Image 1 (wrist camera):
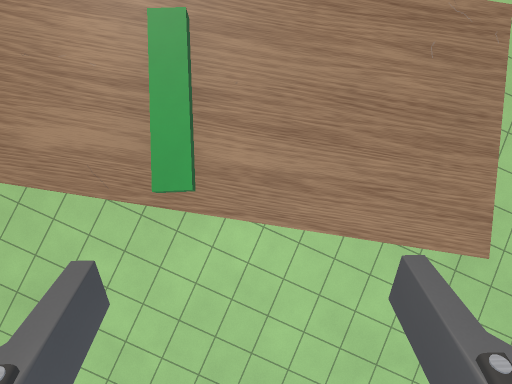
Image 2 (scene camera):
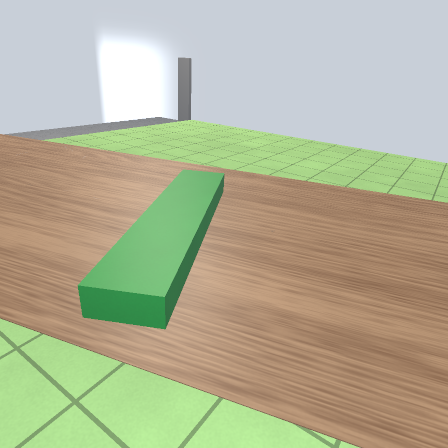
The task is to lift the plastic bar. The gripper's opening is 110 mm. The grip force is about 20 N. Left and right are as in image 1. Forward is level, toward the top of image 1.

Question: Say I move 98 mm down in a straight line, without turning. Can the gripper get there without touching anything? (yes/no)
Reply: yes
